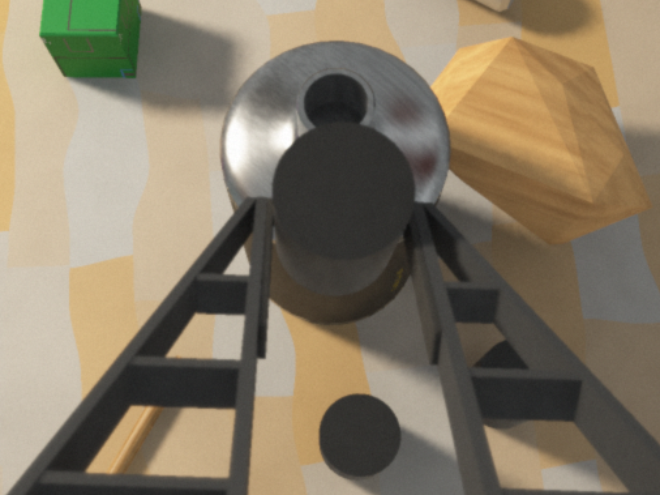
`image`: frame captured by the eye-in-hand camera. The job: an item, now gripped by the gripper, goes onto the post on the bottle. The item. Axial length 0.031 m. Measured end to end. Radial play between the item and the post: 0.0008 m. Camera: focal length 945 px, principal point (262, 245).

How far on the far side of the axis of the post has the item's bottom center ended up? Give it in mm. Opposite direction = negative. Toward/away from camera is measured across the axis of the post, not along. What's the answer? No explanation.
-32.2

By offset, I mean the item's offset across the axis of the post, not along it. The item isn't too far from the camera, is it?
No, it isn't.

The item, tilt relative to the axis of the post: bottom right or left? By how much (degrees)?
2 deg left

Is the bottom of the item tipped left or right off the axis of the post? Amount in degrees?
2 deg left

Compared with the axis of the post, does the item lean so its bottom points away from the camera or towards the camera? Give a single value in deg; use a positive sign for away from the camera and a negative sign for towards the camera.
3

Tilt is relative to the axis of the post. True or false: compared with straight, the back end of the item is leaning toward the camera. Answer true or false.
true

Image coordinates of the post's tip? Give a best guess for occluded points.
(335, 103)

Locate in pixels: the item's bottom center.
(334, 238)

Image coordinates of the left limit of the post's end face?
(296, 102)

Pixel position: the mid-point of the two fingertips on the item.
(338, 213)

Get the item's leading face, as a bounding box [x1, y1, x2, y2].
[275, 182, 392, 295]

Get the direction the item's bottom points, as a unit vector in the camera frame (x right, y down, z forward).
[0.03, 0.22, 0.98]

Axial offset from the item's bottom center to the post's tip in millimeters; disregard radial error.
13.2 mm

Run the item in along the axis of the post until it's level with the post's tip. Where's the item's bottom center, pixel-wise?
(333, 256)
